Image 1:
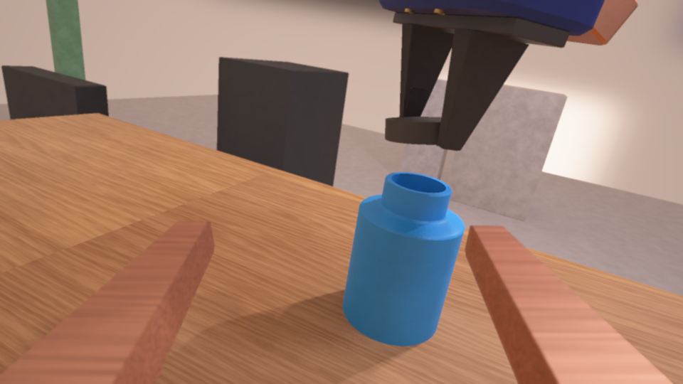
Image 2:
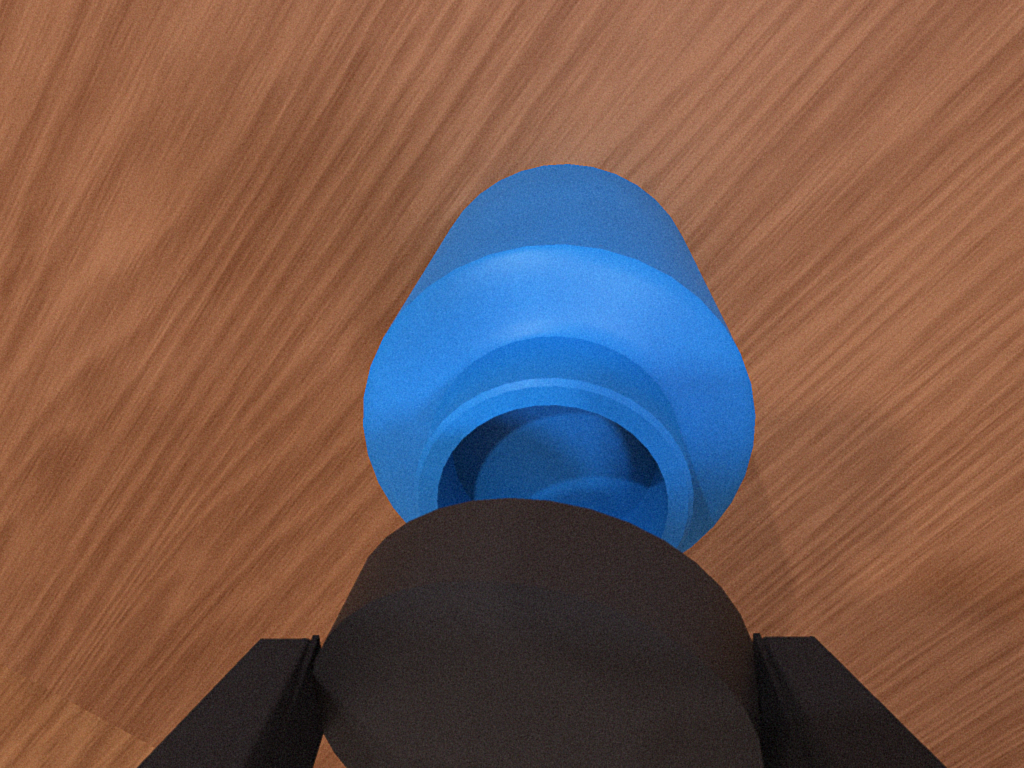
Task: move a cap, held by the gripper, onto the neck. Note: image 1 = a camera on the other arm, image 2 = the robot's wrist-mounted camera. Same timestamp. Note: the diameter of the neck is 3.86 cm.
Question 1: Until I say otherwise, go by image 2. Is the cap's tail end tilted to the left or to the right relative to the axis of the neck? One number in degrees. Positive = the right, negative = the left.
-7
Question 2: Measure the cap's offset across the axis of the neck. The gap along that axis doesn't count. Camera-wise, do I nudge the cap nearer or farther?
nearer
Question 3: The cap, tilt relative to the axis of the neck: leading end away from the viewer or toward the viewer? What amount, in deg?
toward, 7°
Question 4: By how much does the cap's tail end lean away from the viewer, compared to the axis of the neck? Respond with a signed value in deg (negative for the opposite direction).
7
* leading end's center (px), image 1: [424, 139]
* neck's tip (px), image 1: [418, 182]
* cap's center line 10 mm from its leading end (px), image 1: [425, 121]
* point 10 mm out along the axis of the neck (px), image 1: [422, 166]
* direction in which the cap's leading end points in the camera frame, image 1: [0.00, 0.97, 0.26]
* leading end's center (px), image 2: [544, 654]
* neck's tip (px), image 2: [551, 508]
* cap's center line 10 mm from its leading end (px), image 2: [527, 737]
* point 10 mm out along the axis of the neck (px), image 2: [549, 553]
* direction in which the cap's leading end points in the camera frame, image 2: [0.20, -0.51, 0.83]
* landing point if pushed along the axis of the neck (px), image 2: [551, 520]
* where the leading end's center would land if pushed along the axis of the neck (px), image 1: [415, 182]
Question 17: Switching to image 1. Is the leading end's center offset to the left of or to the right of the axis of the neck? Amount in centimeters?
left, 0.18 cm
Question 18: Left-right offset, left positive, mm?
1.8 mm
